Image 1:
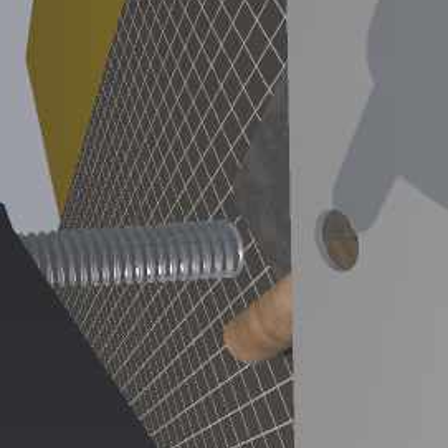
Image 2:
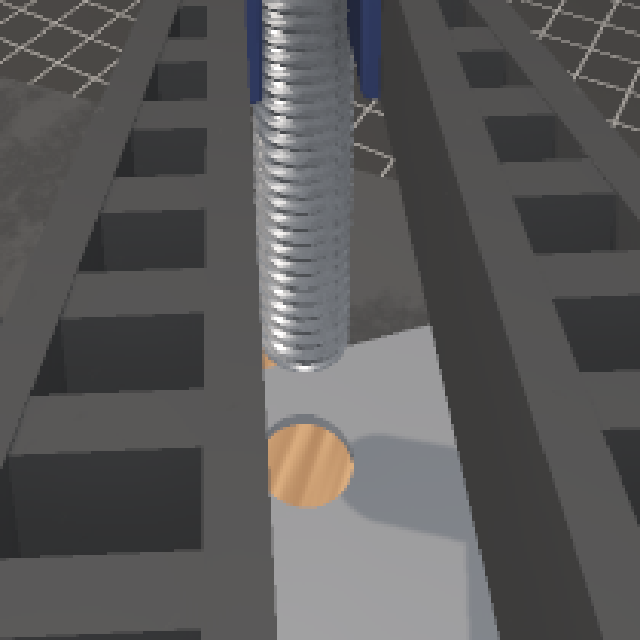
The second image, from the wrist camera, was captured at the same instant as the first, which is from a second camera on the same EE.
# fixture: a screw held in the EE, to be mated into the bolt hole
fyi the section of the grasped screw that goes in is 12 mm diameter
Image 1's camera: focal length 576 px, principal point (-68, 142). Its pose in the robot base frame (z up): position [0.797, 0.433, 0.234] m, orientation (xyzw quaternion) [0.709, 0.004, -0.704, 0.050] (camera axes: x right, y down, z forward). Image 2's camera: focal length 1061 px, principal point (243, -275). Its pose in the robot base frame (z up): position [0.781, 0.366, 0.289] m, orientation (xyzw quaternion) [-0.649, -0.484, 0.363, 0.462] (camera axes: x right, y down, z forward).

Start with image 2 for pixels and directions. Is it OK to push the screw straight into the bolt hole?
Yes. It's lined up and straight, so guide it straight in.
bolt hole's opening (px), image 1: (335, 240)
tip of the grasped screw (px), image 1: (230, 247)
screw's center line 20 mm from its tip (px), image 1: (133, 254)
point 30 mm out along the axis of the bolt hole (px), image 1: (189, 249)
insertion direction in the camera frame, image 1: [1.00, -0.07, 0.00]
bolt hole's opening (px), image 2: (305, 458)
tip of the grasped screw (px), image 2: (303, 334)
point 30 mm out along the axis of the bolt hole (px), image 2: (303, 281)
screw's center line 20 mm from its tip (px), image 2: (303, 206)
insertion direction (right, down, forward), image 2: [0.02, 0.95, 0.31]
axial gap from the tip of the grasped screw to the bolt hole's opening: 21.7 mm
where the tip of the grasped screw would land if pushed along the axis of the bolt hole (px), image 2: (304, 460)
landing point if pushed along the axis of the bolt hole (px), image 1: (336, 240)
